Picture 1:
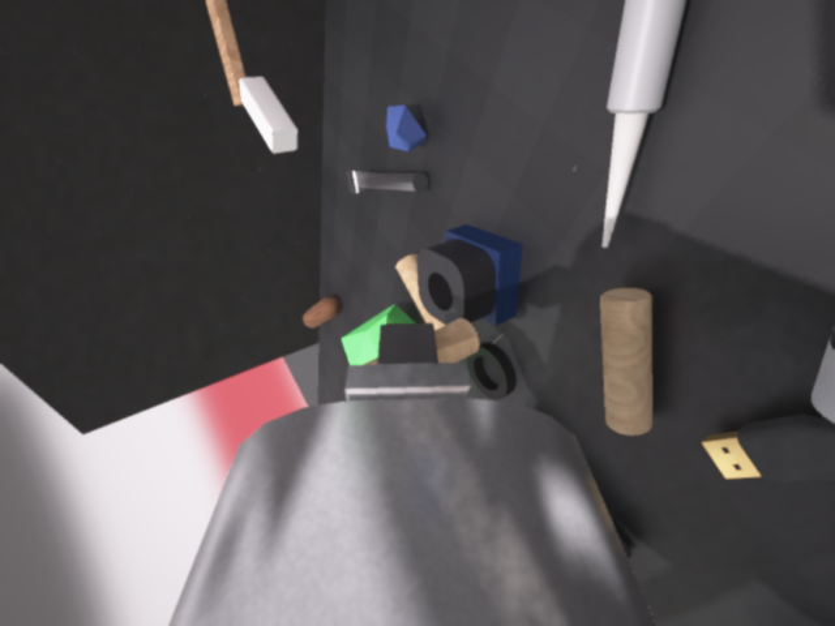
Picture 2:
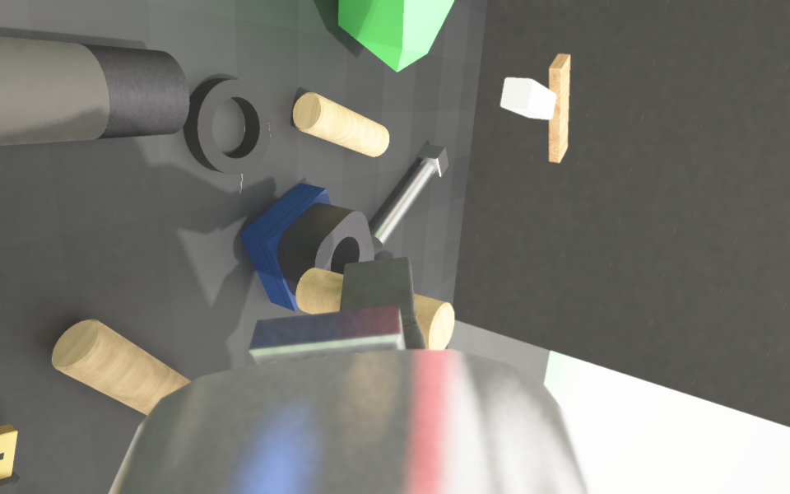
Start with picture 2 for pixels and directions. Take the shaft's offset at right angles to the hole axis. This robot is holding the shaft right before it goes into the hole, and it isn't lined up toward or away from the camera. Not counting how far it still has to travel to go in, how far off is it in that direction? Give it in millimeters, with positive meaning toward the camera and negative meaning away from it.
+21 mm
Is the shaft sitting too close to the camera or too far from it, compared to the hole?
Too close
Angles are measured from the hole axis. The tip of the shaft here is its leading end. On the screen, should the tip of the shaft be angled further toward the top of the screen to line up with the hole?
Yes
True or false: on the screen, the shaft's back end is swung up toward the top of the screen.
True
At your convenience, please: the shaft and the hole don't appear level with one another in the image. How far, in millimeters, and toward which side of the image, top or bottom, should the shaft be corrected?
Toward the top, 13 mm
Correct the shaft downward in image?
No
